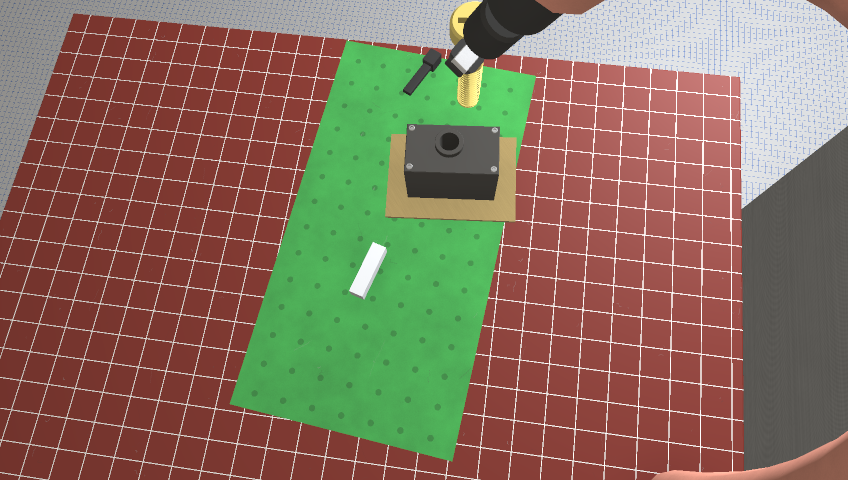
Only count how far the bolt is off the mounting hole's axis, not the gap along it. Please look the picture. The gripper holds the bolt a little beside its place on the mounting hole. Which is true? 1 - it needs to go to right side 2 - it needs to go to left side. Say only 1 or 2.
2

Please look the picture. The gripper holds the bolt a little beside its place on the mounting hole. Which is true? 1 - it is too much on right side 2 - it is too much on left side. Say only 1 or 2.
1

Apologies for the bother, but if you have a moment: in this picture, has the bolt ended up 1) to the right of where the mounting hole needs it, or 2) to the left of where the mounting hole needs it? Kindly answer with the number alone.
1
